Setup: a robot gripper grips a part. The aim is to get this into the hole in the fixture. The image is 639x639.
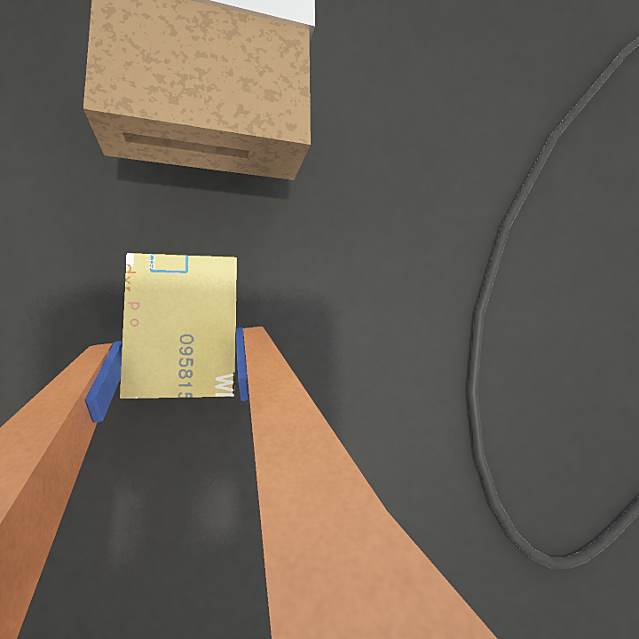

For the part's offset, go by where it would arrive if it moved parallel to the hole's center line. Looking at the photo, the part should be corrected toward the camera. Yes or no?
Yes

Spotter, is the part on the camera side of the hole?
No

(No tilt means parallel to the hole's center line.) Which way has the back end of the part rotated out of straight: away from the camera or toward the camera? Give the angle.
Away from the camera, 2°

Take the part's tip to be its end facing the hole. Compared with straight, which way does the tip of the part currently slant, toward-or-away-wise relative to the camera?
Toward the camera

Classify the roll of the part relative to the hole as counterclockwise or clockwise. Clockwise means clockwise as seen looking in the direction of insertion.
Counterclockwise

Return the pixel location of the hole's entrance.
(189, 146)

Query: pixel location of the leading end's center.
(183, 256)

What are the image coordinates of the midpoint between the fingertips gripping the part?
(182, 343)

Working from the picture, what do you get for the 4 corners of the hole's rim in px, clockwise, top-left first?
(122, 132), (249, 150), (247, 159), (126, 142)

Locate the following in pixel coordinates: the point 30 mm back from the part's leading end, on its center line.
(179, 387)

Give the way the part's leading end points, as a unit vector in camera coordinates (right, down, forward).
[-0.01, -0.99, 0.11]

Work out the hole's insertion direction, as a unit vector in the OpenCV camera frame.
[-0.01, -0.99, 0.14]

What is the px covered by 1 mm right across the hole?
4.9

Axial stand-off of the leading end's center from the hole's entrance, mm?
22 mm

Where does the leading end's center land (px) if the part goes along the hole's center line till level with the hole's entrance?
(187, 167)
